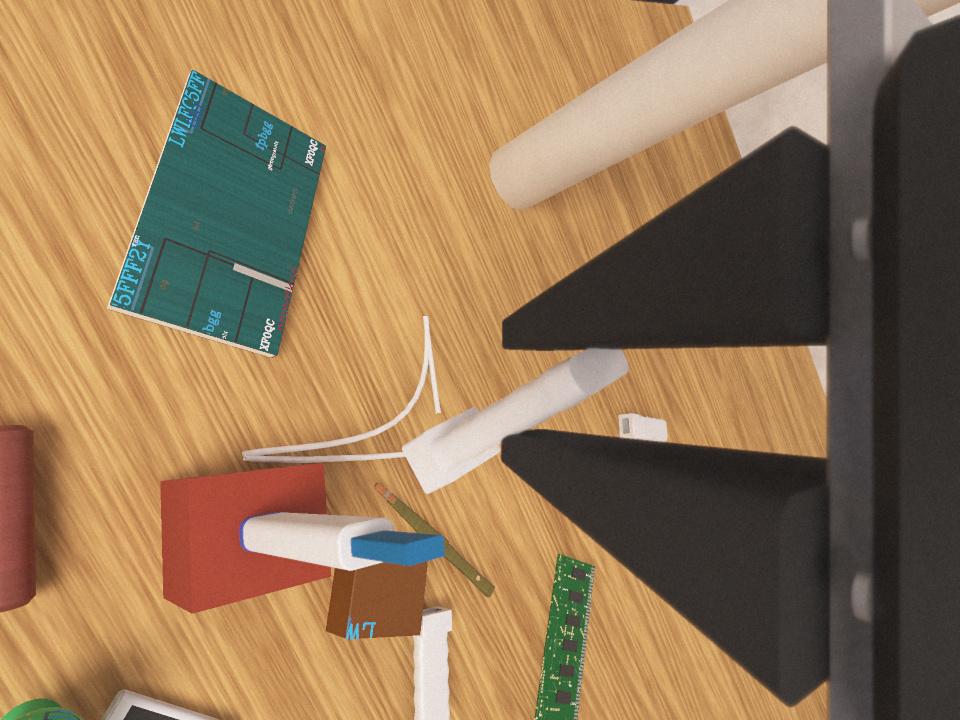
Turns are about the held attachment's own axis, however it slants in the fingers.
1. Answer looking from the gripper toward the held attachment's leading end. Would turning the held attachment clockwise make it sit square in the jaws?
Yes
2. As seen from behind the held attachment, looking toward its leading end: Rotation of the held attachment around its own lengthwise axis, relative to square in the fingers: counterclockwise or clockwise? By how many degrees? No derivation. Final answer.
Counterclockwise, 18°
